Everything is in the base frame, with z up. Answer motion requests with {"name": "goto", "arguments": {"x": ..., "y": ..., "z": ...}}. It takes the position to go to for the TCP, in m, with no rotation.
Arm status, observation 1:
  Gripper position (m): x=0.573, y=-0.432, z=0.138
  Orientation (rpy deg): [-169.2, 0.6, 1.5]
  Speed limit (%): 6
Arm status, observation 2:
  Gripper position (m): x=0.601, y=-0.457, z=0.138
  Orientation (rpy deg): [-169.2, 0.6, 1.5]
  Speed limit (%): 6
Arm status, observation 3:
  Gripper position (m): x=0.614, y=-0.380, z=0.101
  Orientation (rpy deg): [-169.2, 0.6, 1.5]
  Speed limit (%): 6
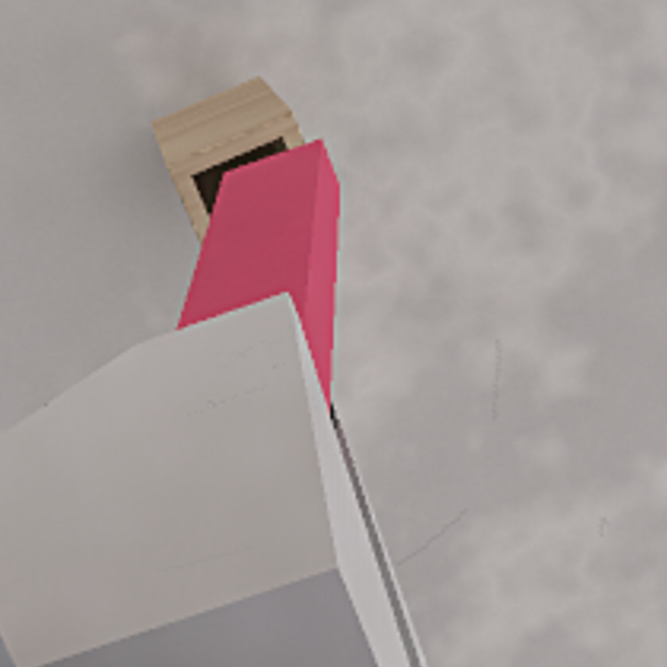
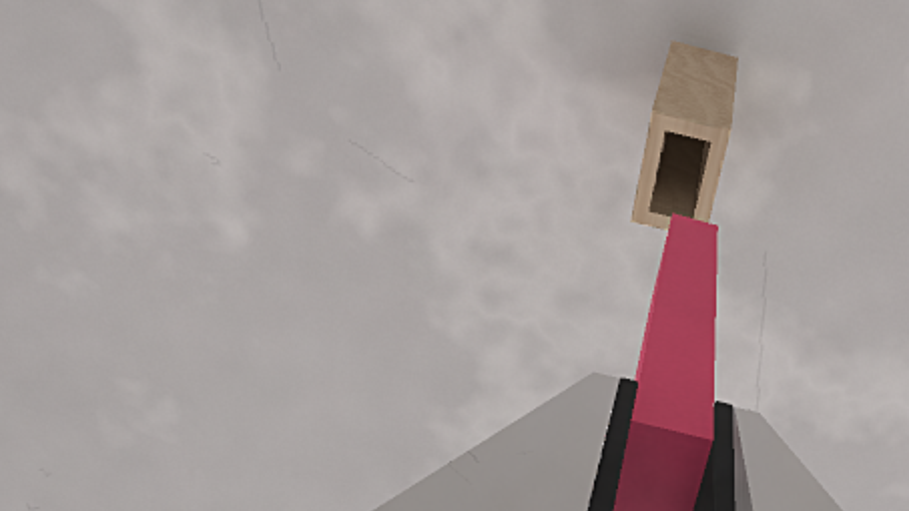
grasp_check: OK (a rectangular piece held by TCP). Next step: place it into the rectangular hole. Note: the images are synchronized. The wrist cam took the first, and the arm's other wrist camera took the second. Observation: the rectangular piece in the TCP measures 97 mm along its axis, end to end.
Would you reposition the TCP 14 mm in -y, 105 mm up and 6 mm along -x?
{"name": "goto", "arguments": {"x": 0.608, "y": -0.394, "z": 0.206}}
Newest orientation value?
[-169.2, 0.6, 1.5]
